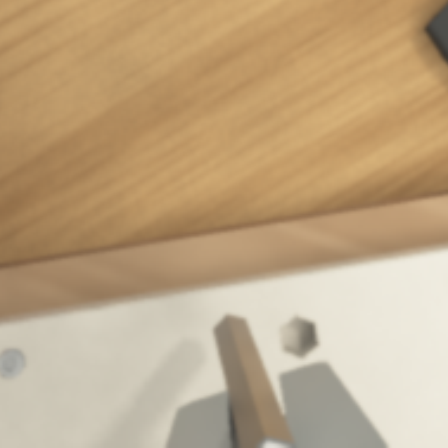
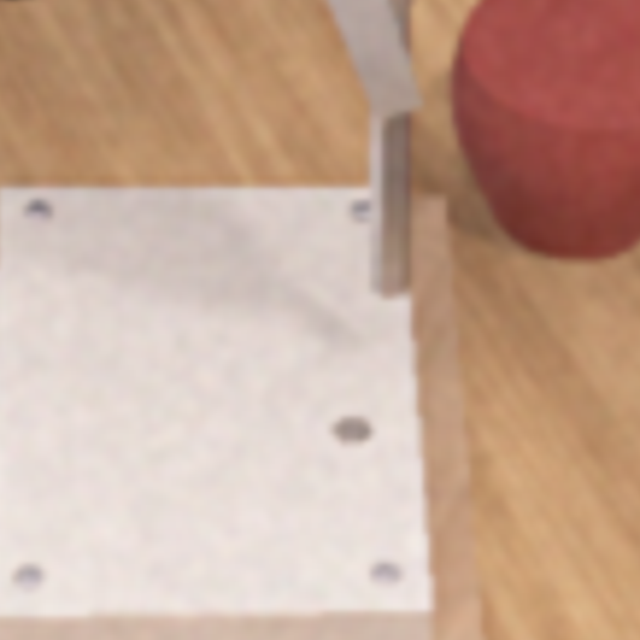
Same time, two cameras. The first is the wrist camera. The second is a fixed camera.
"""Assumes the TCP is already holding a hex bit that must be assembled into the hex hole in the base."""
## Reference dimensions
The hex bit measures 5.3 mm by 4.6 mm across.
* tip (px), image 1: (231, 333)
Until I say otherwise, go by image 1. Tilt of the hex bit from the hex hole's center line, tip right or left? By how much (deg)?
left, 5°
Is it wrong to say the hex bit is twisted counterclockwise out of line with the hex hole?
No
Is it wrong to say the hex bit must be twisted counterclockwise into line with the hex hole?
Yes
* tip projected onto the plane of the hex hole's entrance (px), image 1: (234, 315)
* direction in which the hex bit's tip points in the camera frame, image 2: [-0.04, 0.69, 0.72]
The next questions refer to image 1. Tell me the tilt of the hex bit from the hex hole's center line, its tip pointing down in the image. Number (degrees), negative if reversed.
-2
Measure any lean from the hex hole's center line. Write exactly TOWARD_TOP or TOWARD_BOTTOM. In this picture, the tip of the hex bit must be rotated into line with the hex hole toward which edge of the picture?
TOWARD_BOTTOM
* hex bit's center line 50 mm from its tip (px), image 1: (262, 432)
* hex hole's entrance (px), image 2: (353, 429)
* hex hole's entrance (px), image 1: (299, 337)
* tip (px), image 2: (389, 286)
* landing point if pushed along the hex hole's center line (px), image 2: (384, 380)
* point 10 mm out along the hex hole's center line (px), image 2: (356, 374)
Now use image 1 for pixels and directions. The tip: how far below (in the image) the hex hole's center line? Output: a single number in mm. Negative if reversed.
-3
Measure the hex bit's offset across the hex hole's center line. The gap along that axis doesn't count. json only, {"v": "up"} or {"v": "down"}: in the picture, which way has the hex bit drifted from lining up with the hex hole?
{"v": "up"}
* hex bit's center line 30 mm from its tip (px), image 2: (390, 125)
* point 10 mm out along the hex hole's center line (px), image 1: (301, 348)
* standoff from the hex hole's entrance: 17 mm
